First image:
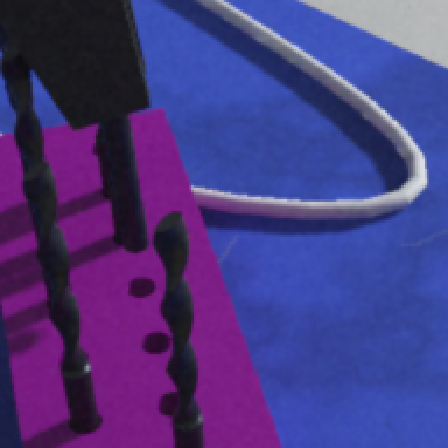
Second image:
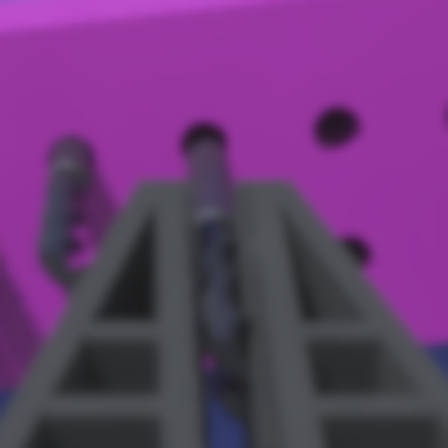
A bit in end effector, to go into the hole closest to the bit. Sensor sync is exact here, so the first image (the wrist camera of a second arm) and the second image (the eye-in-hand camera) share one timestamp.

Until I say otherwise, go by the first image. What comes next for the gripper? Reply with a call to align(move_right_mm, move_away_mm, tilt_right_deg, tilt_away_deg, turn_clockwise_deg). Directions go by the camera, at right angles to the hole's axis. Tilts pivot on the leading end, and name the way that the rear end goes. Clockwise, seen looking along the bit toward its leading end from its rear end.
align(-0.1, 0.1, 2, 0, 0)
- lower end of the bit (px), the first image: (136, 246)
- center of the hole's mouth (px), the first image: (141, 287)
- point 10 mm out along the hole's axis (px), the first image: (134, 232)
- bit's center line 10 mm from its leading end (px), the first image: (126, 186)
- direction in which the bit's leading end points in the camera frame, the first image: [0.07, 0.66, 0.75]
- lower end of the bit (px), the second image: (207, 161)
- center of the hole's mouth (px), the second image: (204, 144)
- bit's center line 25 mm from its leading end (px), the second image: (216, 242)
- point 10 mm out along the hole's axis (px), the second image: (208, 168)
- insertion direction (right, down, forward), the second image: [0.00, -0.23, 0.97]
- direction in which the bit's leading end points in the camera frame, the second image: [0.01, -0.26, 0.97]
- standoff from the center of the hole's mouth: 0.0076 m
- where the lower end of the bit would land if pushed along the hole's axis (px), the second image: (204, 144)
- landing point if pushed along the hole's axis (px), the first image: (141, 287)
